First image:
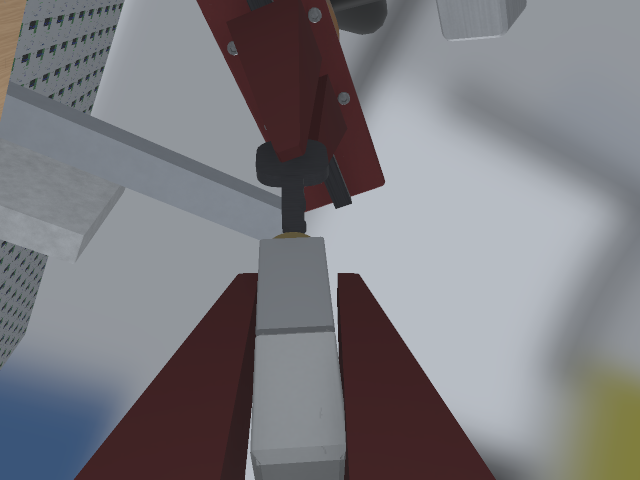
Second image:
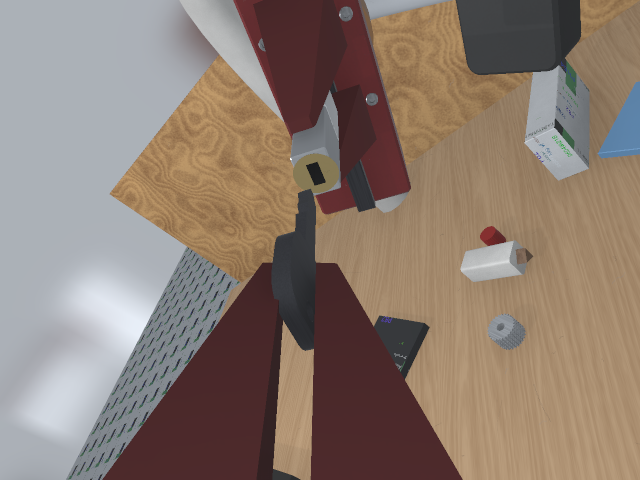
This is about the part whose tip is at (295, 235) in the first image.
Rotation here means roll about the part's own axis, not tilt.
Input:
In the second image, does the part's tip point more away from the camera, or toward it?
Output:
Away
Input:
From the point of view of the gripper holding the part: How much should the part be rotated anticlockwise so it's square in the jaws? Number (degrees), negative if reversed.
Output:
-20
